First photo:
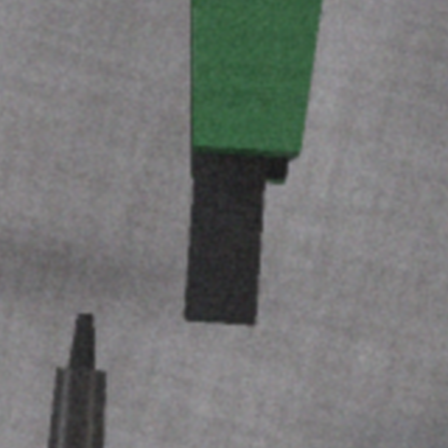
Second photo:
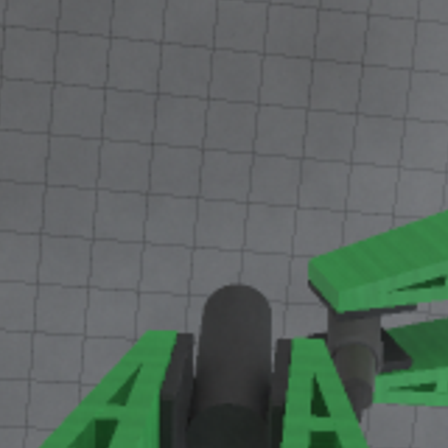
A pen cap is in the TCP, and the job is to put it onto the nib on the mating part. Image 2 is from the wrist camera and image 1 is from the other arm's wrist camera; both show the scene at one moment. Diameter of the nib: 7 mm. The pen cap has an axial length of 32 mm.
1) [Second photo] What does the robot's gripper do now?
Tilt the pen cap's tail end 4° left, pivoting on its leading end. Move the pen cap 18.8 mm right and 16.5 mm farther from the camera. Then push it straight on.
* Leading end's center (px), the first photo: (219, 323)
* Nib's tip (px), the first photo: (85, 314)
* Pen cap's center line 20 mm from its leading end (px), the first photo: (229, 180)
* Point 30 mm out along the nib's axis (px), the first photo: (103, 75)
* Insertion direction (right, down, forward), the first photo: [-0.07, 0.99, -0.08]
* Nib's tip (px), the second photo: (354, 419)
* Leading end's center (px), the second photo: (237, 314)
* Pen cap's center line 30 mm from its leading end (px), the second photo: (229, 429)
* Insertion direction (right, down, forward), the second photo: [0.03, -0.34, 0.94]
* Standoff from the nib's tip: 1.3 mm
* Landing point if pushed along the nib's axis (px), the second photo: (238, 310)
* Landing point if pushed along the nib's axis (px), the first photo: (219, 332)
